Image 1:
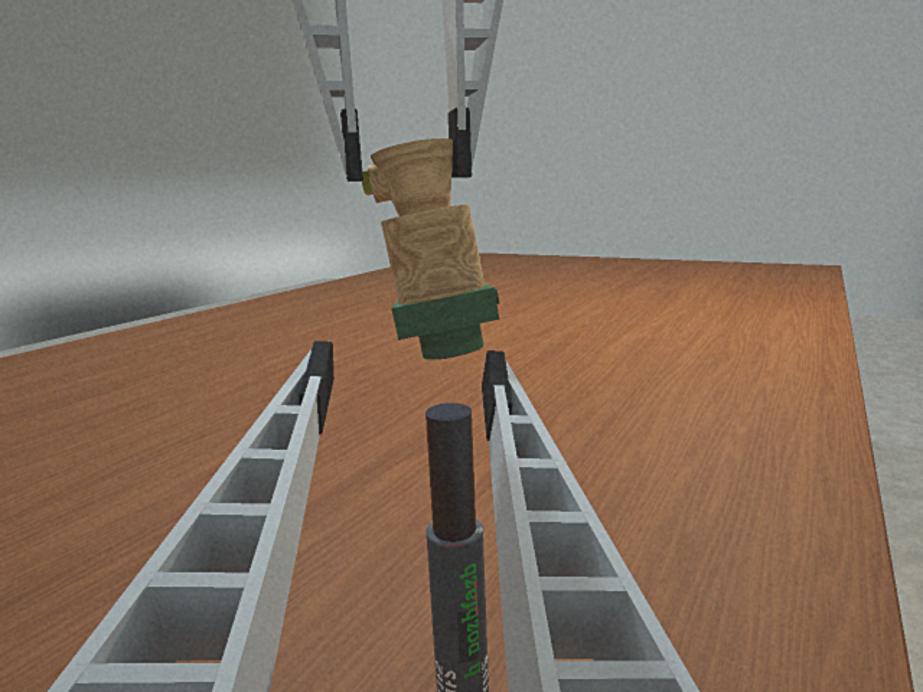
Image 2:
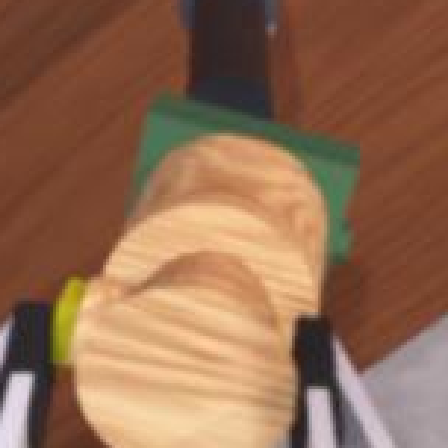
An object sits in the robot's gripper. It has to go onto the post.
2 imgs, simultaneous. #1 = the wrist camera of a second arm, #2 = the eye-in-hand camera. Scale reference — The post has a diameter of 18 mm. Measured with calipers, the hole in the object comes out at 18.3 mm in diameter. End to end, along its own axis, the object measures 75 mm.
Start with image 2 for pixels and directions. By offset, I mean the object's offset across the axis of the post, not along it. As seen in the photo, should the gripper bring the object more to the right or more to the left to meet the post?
It should bring it more to the left.
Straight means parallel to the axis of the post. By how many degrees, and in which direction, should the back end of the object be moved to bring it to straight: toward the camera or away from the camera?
8°, away from the camera
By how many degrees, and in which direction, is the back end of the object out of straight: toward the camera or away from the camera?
8°, toward the camera
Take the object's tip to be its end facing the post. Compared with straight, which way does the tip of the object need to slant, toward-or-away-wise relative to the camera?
Toward the camera
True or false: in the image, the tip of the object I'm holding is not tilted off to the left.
True
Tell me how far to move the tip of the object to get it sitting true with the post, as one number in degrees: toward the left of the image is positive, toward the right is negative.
7°
